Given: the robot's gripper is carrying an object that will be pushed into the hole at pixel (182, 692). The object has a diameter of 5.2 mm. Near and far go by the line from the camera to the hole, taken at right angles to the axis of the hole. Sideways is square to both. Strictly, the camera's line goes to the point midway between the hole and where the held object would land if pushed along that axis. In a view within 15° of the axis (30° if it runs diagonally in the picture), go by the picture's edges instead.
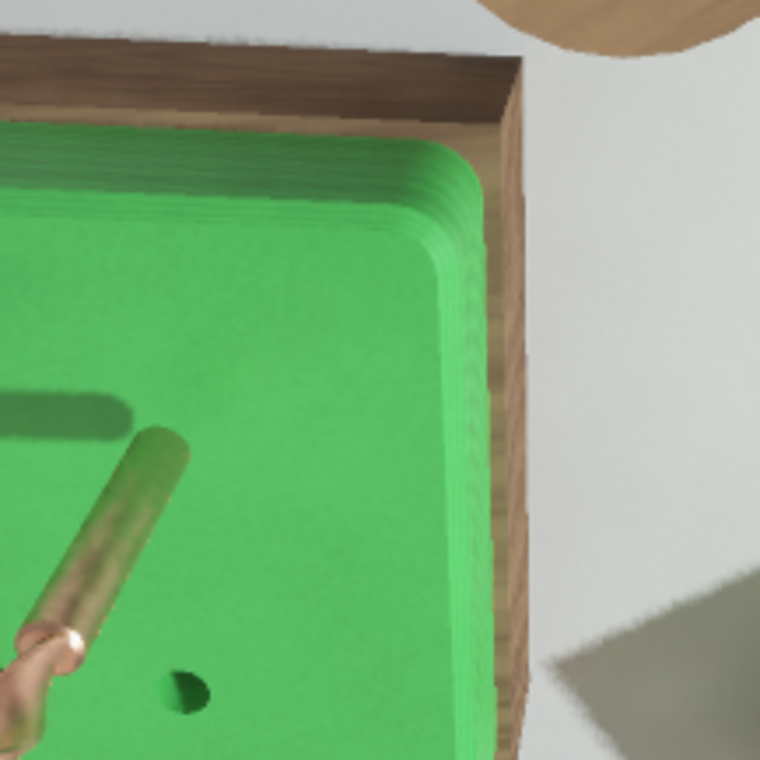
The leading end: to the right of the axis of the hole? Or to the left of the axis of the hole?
left
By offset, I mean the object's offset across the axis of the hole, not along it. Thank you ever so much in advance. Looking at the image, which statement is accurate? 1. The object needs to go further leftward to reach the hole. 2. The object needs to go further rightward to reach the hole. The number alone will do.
2
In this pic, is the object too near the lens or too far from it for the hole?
Too near
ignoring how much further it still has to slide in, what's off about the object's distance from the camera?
it's too close
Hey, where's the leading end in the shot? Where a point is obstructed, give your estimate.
(162, 448)
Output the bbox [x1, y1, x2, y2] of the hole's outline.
[154, 670, 210, 713]
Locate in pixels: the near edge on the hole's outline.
(192, 673)
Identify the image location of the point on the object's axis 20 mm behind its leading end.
(88, 579)
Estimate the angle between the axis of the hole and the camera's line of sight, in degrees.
42.4
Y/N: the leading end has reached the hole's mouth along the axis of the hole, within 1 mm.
no
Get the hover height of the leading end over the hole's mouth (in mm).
5.3
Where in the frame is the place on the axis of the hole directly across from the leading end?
(167, 726)
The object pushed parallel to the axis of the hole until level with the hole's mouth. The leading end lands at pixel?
(179, 418)
